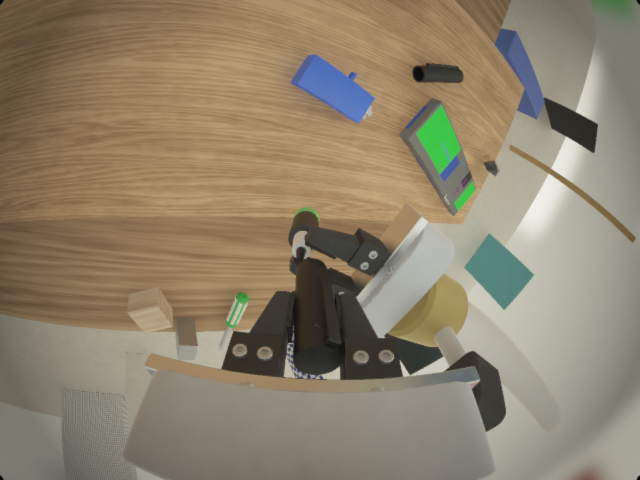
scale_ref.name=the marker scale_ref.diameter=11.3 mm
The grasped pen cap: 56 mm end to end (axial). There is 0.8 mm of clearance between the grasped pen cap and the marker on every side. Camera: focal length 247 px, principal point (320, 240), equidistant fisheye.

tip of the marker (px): (299, 260)
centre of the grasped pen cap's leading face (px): (311, 271)
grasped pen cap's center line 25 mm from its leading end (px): (313, 303)
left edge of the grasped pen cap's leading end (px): (296, 270)
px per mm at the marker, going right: 2.0
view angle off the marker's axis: 30°
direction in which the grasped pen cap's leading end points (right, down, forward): [-0.06, -0.41, 0.91]
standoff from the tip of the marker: 3.5 mm
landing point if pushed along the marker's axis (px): (312, 268)
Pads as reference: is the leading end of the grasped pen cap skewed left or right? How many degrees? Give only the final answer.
4° left
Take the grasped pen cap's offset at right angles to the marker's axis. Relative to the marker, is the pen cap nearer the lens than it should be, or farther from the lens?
Farther
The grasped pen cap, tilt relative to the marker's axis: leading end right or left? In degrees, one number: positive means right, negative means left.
-4
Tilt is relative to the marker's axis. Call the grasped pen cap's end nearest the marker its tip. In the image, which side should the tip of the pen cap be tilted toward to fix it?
Right
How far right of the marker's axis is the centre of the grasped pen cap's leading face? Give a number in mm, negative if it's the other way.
6.8
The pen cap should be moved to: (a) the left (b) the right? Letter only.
a
